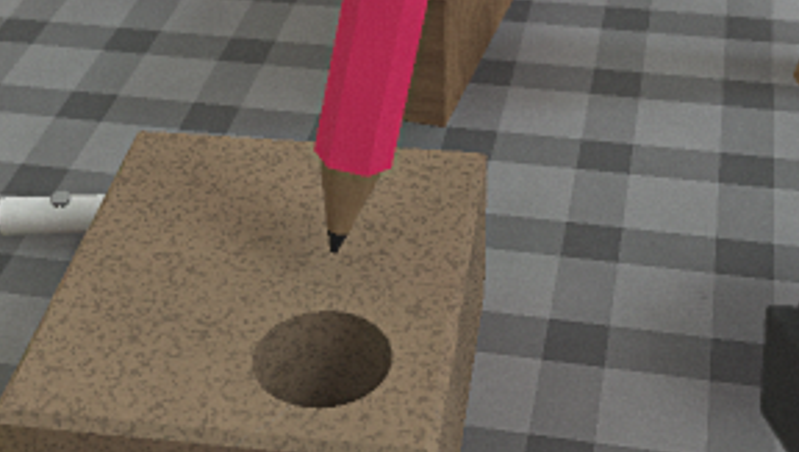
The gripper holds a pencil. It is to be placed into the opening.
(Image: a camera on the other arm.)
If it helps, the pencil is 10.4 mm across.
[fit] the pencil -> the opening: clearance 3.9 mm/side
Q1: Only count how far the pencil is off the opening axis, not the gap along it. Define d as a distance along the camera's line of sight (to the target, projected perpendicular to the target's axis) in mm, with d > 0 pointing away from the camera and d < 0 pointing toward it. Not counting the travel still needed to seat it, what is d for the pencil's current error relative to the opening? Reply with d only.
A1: 14.6
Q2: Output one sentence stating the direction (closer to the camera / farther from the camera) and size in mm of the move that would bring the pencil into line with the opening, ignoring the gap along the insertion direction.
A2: Move it 14.6 mm closer to the camera.
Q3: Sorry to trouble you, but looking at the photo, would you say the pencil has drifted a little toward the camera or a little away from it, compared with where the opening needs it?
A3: away
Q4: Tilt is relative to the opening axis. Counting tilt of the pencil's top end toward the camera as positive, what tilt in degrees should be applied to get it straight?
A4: 11°
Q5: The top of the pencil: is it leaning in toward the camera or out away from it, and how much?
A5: Out away from the camera, 11 degrees
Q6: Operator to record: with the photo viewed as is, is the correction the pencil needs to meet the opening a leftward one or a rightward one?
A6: Leftward
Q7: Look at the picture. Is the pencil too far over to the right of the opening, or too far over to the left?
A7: right
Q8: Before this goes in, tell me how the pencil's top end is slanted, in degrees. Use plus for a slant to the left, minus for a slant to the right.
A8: -14°
